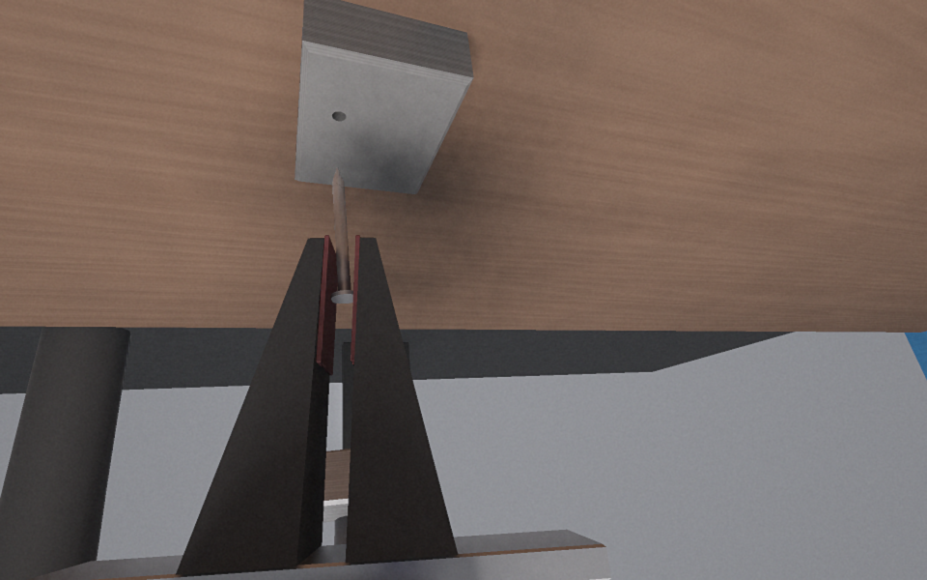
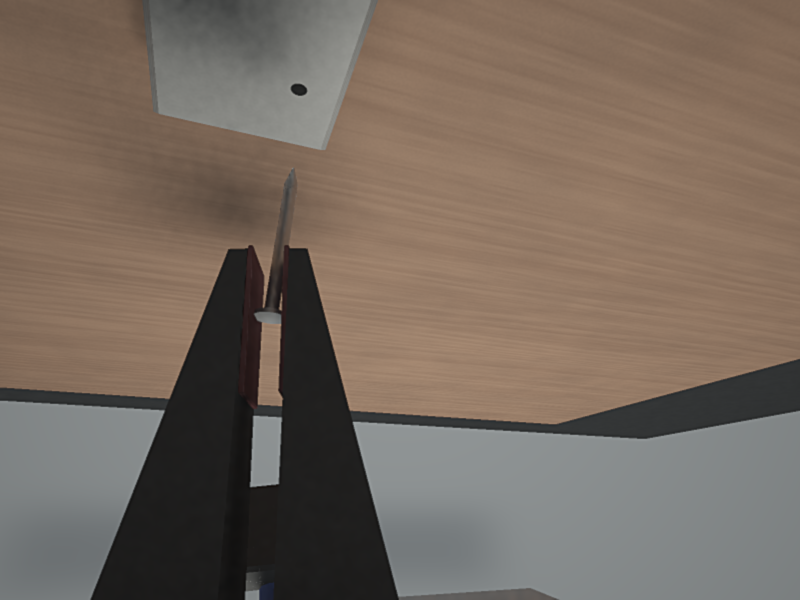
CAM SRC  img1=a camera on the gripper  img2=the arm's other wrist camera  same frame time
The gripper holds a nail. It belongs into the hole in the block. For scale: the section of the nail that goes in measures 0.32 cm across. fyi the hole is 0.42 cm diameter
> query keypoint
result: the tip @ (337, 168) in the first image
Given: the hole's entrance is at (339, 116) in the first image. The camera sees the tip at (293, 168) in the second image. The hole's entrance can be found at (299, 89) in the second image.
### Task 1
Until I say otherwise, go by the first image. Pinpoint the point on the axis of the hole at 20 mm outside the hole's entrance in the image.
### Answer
(339, 171)
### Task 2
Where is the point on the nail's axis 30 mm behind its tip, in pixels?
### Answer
(343, 266)
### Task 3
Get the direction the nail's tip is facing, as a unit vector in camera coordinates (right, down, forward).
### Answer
[-0.14, -0.93, 0.35]
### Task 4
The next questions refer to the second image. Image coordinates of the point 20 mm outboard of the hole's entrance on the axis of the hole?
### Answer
(292, 154)
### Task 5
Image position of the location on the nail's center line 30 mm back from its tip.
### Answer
(276, 280)
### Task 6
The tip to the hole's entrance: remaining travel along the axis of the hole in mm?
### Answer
21.3 mm
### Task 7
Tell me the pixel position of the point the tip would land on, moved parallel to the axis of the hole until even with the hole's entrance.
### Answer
(300, 99)
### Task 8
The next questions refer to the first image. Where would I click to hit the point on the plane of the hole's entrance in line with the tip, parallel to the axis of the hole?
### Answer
(337, 108)
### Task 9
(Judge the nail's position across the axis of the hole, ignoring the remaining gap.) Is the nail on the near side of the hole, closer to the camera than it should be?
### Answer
Yes
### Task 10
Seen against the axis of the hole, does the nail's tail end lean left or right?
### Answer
right
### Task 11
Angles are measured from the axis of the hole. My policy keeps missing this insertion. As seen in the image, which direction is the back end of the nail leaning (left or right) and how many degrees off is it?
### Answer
Right, 3 degrees
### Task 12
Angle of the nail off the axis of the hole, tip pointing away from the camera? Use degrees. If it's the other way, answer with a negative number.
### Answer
0
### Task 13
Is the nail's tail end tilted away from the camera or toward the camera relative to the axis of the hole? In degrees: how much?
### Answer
0°
